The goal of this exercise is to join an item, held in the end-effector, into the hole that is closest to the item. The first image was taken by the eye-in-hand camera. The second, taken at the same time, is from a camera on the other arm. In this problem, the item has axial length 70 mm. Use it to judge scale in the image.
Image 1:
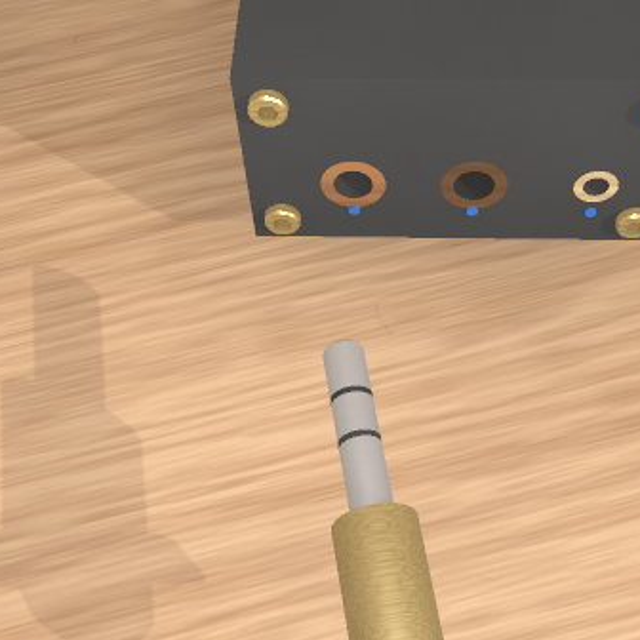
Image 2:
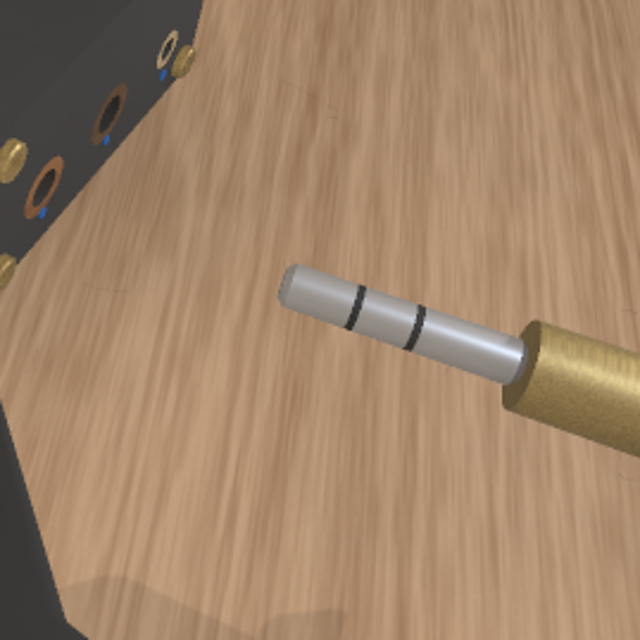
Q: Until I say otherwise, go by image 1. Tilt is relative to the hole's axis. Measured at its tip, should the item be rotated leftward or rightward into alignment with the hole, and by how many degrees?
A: Rightward, 11°
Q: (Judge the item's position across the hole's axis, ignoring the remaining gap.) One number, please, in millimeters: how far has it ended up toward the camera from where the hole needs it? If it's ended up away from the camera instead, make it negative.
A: +5.9 mm
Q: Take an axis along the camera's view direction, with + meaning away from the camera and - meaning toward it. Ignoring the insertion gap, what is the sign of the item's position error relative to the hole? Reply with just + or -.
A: -
